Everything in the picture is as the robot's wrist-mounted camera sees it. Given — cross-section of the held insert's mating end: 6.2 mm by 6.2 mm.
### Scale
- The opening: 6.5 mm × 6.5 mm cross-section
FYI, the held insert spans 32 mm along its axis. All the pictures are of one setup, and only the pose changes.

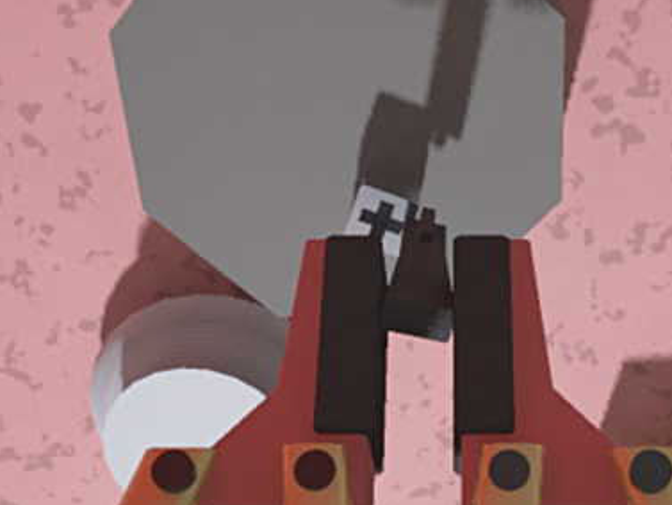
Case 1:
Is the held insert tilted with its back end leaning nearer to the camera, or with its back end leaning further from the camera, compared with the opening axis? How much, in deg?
2° nearer
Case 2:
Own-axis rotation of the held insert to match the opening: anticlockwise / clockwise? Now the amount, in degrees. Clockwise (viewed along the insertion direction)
7° clockwise
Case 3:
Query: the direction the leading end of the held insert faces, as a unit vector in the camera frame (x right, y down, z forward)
[0.00, -0.44, 0.90]

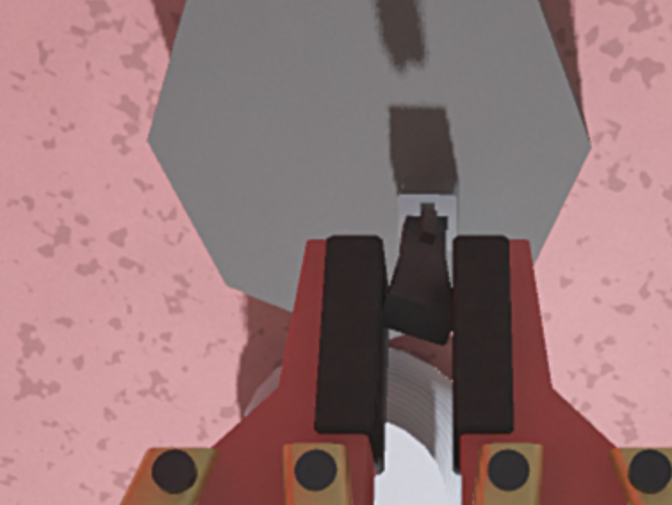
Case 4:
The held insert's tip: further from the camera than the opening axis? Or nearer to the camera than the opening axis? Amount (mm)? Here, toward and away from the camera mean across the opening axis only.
2.0 mm nearer
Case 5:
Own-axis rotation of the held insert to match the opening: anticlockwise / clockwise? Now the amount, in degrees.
20° anticlockwise
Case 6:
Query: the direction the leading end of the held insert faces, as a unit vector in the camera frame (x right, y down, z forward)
[0.00, -0.44, 0.90]

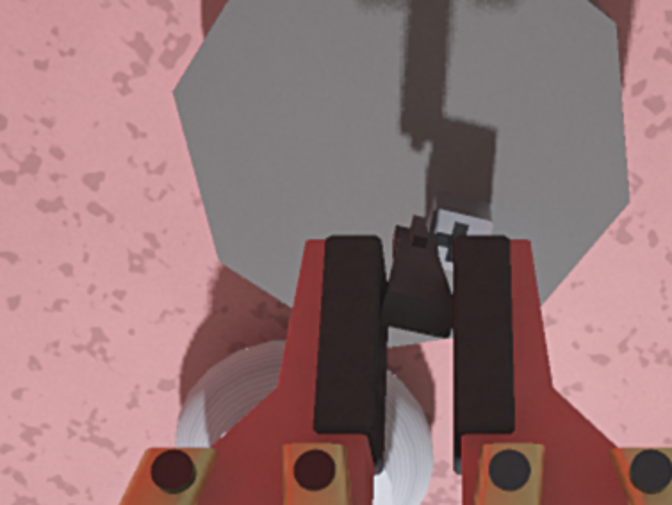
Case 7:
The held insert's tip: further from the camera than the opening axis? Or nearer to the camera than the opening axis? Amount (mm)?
1.1 mm nearer
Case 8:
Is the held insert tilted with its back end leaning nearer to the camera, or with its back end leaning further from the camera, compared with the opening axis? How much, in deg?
4° nearer
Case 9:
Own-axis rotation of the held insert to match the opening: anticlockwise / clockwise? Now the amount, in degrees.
1° anticlockwise
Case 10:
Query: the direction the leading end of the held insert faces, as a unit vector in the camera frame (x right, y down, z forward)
[-0.05, -0.38, 0.92]

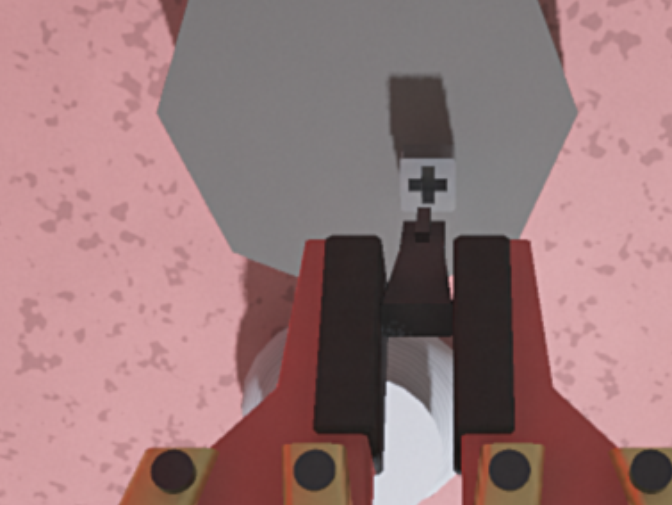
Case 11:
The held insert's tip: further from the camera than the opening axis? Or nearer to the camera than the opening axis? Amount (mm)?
0.0 mm
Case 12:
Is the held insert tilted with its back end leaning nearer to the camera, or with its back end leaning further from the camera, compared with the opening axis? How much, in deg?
0°
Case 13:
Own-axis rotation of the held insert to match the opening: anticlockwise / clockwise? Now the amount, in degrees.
0°
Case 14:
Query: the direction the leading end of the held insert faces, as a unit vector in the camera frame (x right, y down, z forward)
[0.00, -0.44, 0.90]

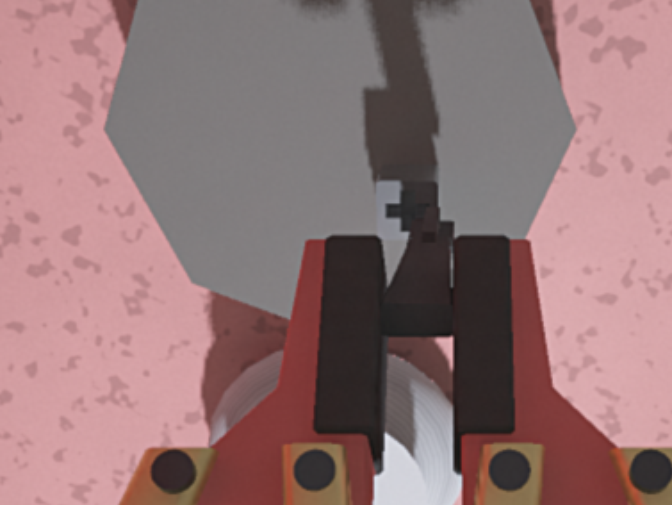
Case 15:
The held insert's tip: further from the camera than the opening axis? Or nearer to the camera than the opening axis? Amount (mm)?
1.9 mm further
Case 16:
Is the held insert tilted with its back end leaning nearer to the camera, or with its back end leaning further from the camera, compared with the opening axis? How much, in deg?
0°
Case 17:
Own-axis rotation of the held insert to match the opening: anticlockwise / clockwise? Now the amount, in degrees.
0°
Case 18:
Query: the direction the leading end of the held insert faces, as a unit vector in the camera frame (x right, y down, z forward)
[0.04, -0.44, 0.90]
